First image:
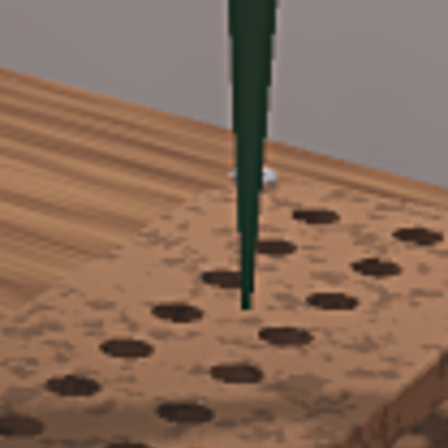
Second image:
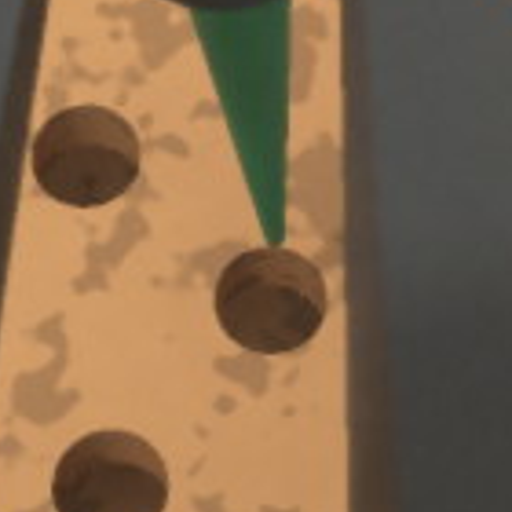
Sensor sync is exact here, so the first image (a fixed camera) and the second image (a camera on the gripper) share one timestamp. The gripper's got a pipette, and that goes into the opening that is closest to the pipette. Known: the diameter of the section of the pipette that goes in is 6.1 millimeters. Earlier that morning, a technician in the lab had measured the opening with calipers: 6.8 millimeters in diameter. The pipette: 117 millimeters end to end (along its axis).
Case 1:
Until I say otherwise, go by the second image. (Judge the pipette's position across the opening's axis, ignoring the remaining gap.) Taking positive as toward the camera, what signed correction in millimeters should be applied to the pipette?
+0.8 mm

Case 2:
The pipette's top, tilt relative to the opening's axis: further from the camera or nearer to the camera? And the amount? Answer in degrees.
0°
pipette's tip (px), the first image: (246, 308)
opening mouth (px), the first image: (237, 373)
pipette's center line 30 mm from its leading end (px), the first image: (251, 66)
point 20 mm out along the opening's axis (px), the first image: (243, 217)
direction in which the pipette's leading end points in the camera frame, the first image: [0.02, 0.98, 0.19]
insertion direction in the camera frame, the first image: [0.01, 0.97, 0.24]
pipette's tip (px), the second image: (274, 236)
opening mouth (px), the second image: (270, 299)
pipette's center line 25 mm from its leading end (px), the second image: (248, 57)
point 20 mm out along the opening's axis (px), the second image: (270, 171)
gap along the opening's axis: 8.4 mm
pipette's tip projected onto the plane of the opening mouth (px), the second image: (274, 287)
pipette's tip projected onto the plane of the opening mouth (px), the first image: (243, 374)
